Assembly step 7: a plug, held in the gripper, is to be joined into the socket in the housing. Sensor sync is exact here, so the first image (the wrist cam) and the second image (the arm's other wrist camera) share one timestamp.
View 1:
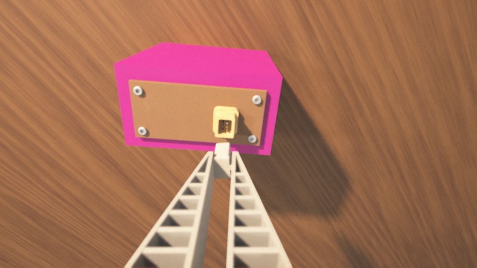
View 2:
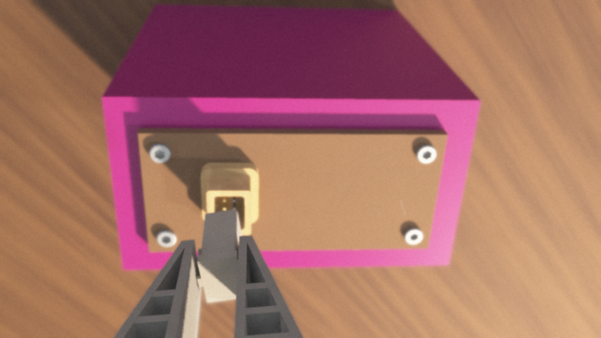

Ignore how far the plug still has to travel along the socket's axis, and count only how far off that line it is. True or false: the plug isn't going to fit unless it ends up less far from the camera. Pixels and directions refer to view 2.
False

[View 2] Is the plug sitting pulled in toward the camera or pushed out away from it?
Pulled in toward the camera, 6 mm.

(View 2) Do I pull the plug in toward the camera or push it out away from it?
Push it out away from the camera, 6 mm.

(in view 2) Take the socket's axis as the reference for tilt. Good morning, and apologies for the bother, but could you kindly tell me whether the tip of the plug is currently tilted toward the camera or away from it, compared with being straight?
Toward

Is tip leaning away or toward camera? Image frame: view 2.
toward

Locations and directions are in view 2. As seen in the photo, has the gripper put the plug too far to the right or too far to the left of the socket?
It has put it too far to the left.

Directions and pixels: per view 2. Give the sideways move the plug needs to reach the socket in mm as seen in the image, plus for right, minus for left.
+1 mm

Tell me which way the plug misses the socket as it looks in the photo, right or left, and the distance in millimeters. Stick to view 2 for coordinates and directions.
Left, 1 millimeter

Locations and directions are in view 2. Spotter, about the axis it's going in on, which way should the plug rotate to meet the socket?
Clockwise

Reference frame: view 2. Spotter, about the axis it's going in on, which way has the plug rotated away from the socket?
Counterclockwise

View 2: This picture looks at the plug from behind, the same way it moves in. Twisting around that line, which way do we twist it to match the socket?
Clockwise.

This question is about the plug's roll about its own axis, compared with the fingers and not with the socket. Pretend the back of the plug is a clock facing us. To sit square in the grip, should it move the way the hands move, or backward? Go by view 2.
It should move the way the hands move, 4°.
